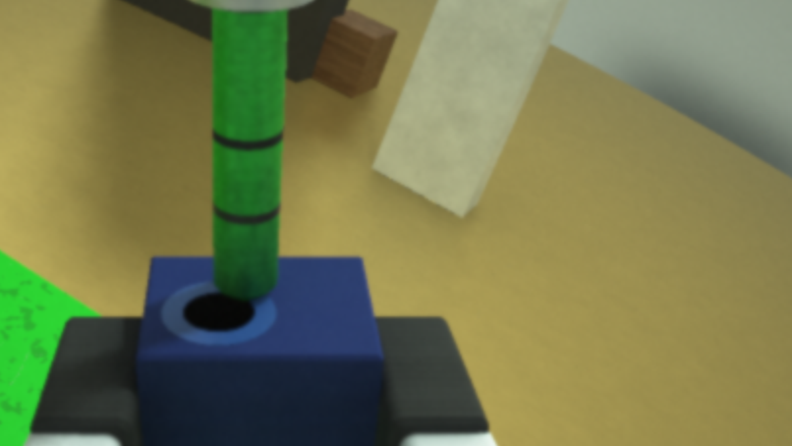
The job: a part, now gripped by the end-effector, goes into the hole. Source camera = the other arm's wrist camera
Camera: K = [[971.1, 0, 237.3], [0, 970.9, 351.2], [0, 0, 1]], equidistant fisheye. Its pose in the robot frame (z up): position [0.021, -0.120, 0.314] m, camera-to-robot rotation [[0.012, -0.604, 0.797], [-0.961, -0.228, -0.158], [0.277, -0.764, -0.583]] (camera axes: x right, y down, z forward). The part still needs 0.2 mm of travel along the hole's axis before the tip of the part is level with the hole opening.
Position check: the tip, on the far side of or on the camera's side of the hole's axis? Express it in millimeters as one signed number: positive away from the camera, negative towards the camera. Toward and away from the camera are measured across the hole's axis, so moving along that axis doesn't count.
+4.0
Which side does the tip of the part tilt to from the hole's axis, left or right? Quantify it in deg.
1° left
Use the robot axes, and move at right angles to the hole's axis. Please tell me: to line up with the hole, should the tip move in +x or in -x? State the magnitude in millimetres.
4.0 mm -x
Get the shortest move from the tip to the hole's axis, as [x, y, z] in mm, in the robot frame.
[-4.0, 2.4, -0.6]
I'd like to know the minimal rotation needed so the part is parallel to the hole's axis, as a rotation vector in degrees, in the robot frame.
[-1, 1, 0]
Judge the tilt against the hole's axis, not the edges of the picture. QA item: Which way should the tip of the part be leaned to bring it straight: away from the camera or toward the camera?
The tip should be leaned 2° toward the camera.
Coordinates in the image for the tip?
(245, 287)
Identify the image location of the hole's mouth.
(218, 312)
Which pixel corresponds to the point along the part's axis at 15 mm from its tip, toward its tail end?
(247, 150)
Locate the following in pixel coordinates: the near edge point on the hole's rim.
(218, 332)
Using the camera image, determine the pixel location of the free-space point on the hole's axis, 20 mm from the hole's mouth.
(216, 116)
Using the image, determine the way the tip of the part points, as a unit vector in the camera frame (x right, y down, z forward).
[-0.01, 0.79, 0.61]
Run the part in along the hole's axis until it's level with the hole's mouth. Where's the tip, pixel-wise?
(245, 289)
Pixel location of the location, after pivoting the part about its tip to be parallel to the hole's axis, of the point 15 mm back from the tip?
(245, 148)
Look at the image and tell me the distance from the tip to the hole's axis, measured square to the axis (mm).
4.7
